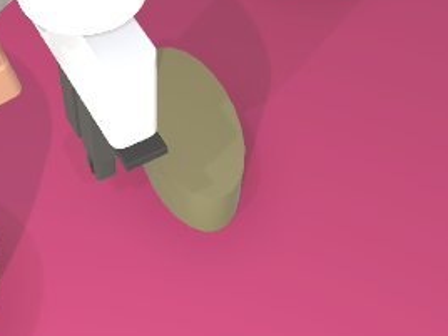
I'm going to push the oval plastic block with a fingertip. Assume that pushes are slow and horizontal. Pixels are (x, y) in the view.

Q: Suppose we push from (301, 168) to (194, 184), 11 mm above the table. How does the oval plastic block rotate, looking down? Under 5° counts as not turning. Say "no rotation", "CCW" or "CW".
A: CW
